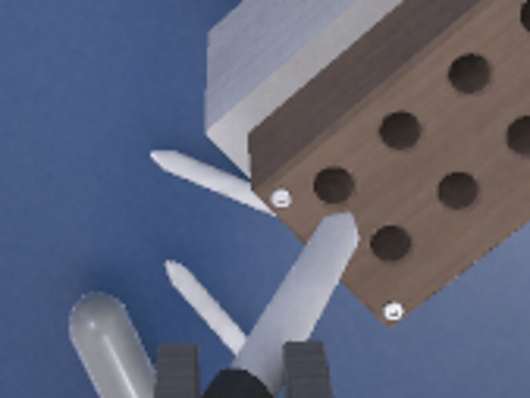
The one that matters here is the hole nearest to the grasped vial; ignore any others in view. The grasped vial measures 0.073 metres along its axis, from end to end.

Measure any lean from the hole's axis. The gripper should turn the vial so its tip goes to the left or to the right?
So the tip goes to the left.
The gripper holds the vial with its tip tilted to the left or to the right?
The tip is tilted to the right.
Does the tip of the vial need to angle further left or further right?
Further left
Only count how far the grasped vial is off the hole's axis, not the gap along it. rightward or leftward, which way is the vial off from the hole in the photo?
rightward
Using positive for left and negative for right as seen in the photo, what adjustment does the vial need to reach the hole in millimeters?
+1.3 mm
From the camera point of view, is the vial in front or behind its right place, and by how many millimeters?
In front, 3.8 mm
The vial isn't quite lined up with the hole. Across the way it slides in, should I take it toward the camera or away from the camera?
away
